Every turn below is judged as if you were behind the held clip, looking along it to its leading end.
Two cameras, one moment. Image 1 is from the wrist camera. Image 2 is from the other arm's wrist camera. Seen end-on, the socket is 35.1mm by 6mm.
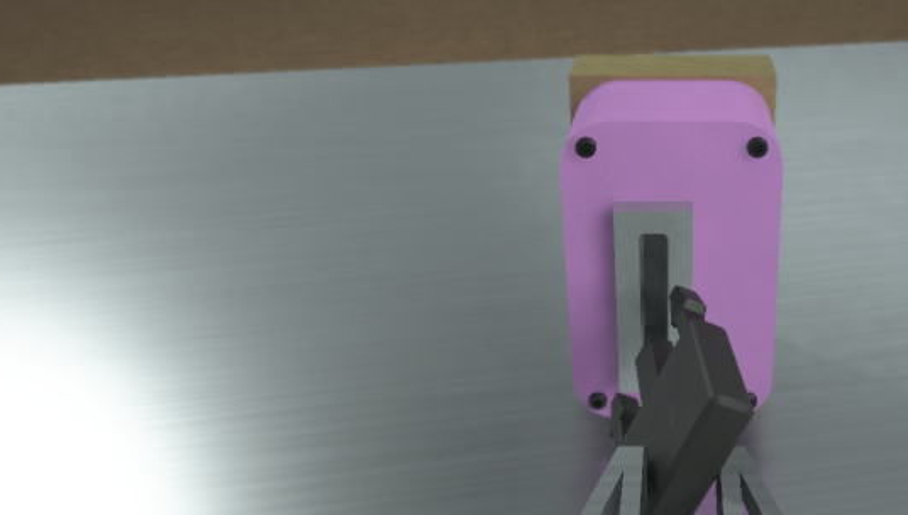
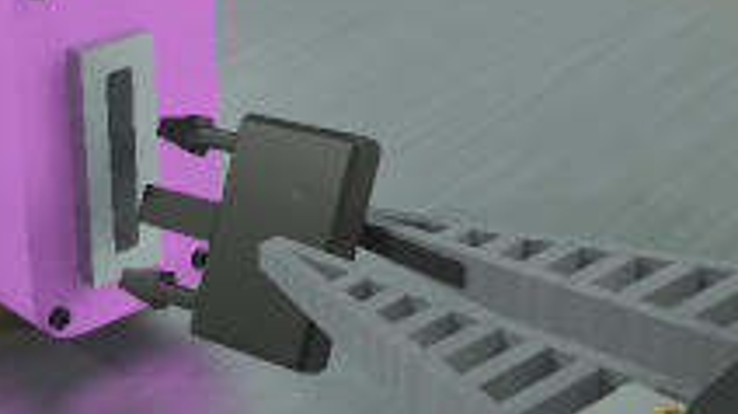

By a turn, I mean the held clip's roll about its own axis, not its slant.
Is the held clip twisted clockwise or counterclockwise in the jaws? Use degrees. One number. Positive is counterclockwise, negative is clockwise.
-27

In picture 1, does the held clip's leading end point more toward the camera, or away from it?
away

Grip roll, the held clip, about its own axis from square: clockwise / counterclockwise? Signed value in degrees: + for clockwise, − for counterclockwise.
27

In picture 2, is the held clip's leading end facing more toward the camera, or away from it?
away
